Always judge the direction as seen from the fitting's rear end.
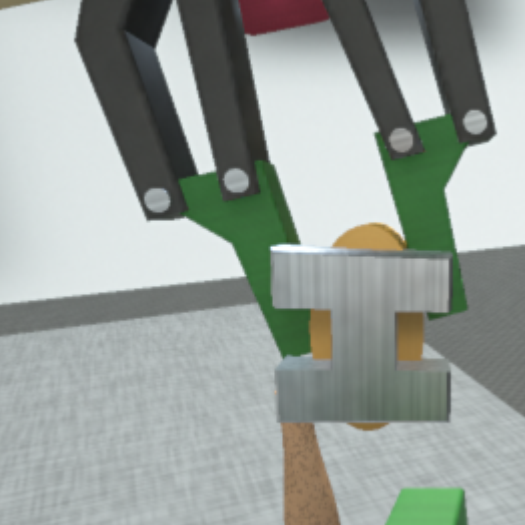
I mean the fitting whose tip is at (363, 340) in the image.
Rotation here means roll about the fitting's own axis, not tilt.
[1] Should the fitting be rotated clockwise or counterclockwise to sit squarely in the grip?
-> clockwise

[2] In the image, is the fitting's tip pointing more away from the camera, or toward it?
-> toward
